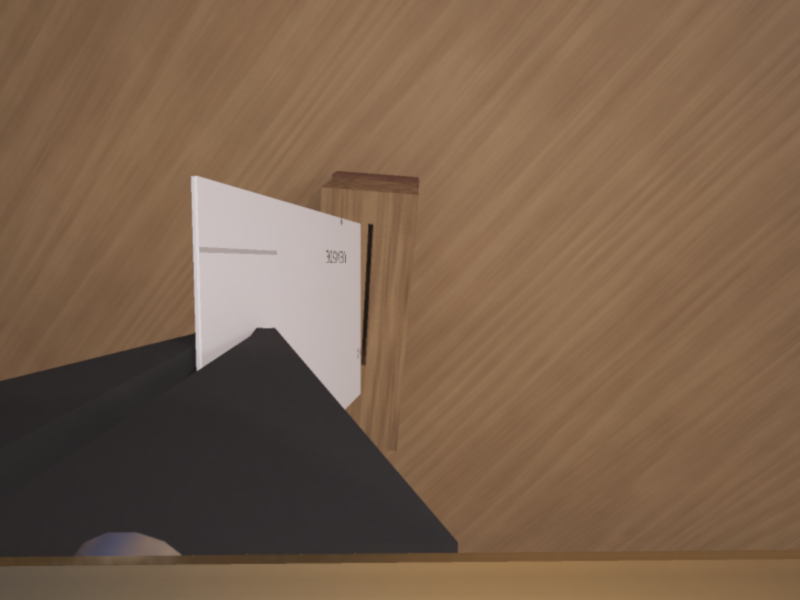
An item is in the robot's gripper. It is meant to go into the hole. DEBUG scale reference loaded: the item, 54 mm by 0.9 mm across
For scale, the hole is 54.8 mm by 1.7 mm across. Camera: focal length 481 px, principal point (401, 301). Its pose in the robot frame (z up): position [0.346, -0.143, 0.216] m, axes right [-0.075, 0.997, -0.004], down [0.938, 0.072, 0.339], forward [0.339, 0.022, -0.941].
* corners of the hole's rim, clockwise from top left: (368, 226), (372, 226), (365, 364), (360, 364)
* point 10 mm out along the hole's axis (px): (364, 308)
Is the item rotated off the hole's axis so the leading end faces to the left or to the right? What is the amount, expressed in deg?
right, 13°
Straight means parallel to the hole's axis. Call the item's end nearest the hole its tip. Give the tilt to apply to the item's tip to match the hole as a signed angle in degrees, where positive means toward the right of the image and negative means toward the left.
-13°
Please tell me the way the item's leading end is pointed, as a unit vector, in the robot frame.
[0.24, 0.20, -0.95]
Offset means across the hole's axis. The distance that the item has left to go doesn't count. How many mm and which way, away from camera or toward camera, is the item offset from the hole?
4 mm toward the camera.
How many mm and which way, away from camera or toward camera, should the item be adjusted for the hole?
4 mm away from the camera.
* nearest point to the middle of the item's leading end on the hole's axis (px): (361, 322)
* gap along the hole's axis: 22 mm
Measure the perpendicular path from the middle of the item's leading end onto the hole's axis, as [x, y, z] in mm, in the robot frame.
[4.3, 0.9, 0.0]
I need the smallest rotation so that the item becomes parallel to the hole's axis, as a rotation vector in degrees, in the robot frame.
[-11, 14, 0]
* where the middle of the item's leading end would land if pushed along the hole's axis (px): (364, 287)
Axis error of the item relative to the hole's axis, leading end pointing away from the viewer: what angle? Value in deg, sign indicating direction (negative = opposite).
12
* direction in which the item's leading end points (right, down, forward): [0.18, -0.08, 0.98]
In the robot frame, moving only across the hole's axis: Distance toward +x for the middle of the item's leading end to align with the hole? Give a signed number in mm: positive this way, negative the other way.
4
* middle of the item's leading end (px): (359, 309)
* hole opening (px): (366, 299)
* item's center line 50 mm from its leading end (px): (297, 332)
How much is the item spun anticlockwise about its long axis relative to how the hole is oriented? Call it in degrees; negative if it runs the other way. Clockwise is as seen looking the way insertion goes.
5
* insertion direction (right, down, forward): [0.00, -0.34, 0.94]
